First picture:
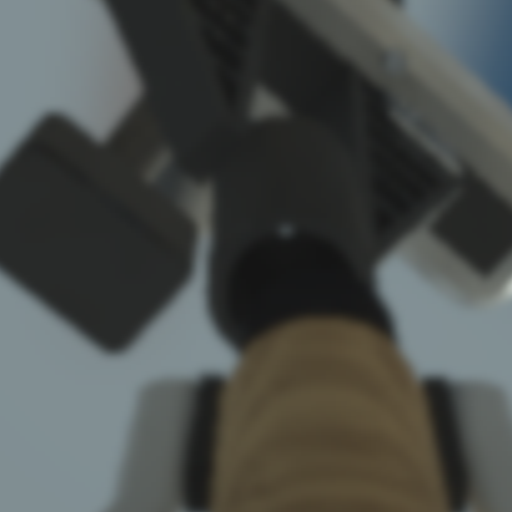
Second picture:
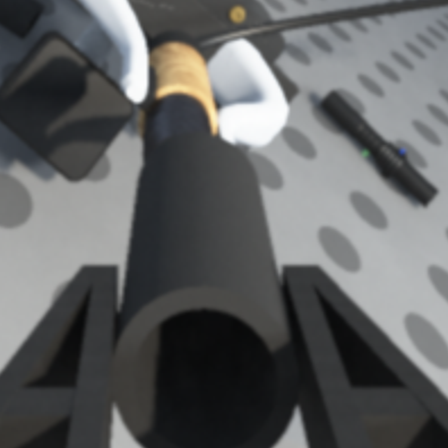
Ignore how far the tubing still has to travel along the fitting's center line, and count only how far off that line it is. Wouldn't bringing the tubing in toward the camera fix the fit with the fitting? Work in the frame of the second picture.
No
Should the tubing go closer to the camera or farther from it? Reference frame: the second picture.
Farther
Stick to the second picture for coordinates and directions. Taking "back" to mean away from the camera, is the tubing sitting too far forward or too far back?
too far forward
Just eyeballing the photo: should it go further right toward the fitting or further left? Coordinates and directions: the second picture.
It should go further left.
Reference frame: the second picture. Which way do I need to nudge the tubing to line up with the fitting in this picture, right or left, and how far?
Left, 2.5 mm
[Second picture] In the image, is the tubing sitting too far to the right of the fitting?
Yes
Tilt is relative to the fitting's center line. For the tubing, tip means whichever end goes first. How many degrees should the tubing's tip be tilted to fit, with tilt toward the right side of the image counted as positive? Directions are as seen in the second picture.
-2°
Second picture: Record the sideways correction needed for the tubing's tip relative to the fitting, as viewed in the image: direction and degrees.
Left, 2°
